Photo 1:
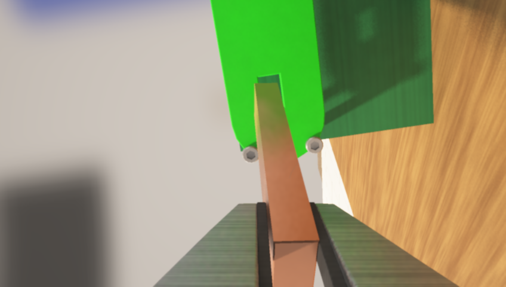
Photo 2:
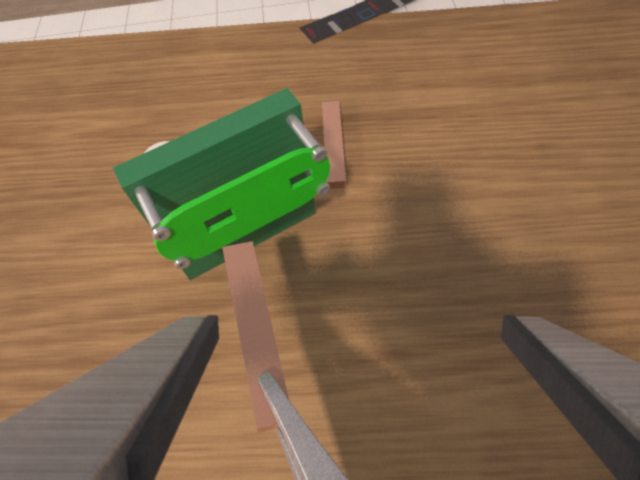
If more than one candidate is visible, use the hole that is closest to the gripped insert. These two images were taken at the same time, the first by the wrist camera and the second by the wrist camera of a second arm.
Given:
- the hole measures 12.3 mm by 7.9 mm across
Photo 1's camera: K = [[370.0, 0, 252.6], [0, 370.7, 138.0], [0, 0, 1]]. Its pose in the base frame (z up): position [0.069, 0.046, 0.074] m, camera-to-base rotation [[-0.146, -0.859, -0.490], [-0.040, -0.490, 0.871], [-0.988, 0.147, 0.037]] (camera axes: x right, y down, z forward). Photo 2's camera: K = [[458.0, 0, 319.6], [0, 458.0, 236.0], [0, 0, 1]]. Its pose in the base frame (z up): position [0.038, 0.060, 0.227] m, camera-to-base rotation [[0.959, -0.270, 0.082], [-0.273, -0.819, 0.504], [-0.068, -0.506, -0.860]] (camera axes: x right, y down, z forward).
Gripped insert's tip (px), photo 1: [265, 99]
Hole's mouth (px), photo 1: [271, 92]
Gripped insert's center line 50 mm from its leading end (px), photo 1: [282, 198]
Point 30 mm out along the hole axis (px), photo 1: [276, 106]
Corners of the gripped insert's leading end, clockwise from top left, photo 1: [254, 82], [277, 82], [276, 115], [254, 116]
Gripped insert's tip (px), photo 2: [238, 248]
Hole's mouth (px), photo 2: [220, 220]
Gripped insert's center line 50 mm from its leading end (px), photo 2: [264, 372]
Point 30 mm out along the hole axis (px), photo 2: [252, 275]
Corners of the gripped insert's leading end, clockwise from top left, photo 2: [222, 246], [252, 241], [253, 250], [224, 256]
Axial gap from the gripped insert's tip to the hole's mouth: 17.8 mm
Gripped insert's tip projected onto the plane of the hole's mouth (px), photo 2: [219, 216]
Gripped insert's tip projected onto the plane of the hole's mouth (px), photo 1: [263, 92]

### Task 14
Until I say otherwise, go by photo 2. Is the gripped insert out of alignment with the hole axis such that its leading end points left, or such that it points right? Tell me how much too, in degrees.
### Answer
Right, 15°

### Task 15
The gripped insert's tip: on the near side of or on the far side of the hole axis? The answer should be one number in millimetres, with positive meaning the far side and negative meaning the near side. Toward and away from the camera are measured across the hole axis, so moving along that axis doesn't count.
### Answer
-2.6

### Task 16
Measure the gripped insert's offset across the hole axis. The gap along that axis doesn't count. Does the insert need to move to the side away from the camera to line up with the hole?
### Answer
Yes

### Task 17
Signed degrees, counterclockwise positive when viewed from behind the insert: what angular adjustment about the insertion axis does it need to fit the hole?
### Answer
+9

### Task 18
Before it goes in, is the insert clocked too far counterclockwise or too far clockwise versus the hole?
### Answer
clockwise
